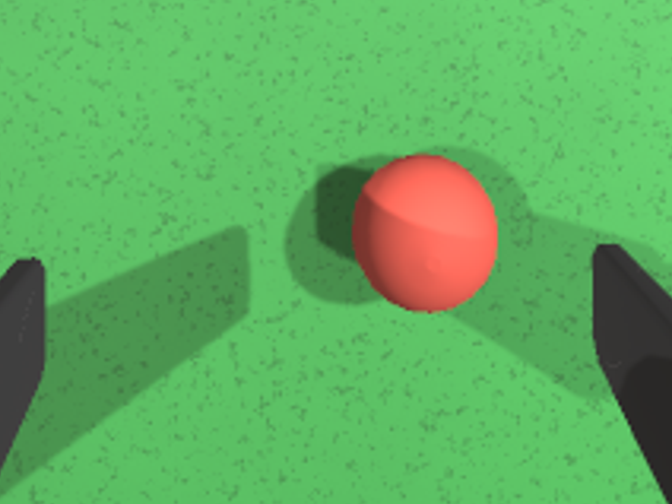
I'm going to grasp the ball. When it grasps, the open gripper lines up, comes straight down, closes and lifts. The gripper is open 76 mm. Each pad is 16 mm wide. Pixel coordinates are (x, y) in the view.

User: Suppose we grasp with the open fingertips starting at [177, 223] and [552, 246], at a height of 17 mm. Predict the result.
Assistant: It's held firmly, and lifts cleanly.
